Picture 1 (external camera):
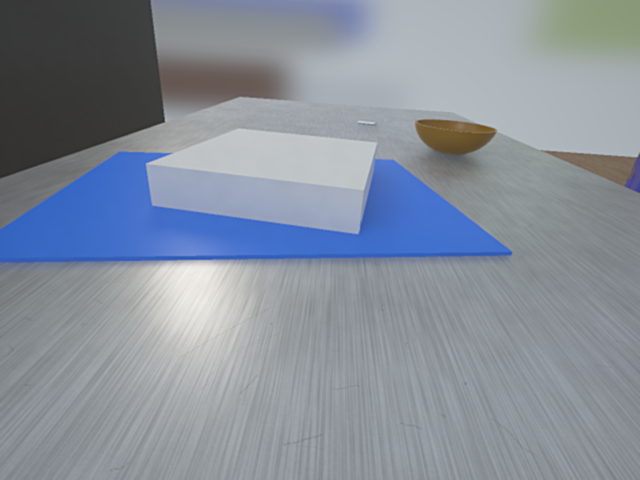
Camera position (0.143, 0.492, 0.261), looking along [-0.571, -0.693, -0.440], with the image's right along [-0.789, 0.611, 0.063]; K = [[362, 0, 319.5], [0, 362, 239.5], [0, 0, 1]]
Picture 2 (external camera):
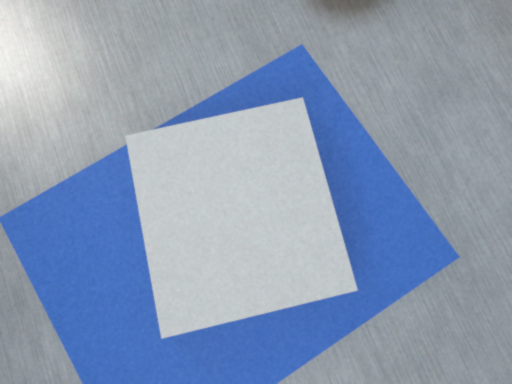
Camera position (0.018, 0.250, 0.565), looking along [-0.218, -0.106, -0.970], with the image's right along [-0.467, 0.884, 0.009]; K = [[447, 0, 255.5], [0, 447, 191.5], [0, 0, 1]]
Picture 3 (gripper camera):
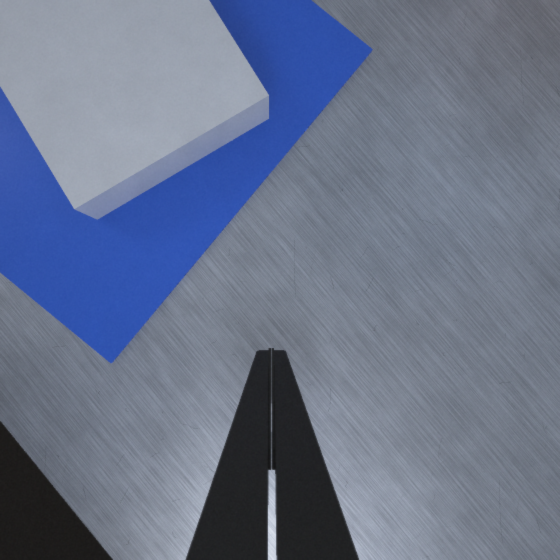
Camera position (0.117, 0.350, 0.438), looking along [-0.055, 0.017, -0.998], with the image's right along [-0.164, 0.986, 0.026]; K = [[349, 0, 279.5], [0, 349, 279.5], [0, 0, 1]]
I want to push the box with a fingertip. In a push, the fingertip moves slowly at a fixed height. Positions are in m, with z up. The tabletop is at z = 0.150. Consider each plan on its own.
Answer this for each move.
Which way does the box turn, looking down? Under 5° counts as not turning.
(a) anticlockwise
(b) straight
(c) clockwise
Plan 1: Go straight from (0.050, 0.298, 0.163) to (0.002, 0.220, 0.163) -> c
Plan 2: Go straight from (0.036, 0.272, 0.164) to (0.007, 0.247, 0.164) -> b
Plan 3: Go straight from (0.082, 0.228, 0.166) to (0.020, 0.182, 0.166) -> c
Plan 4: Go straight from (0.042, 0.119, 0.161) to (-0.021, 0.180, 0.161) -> b
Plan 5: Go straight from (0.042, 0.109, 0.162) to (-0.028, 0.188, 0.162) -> b
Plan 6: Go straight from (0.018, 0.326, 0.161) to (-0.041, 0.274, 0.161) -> a
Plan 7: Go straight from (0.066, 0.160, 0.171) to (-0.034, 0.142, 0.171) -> c
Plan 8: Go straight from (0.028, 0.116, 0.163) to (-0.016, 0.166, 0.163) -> b
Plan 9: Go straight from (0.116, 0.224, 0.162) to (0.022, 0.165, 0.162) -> c
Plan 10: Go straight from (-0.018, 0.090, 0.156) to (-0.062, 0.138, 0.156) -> c
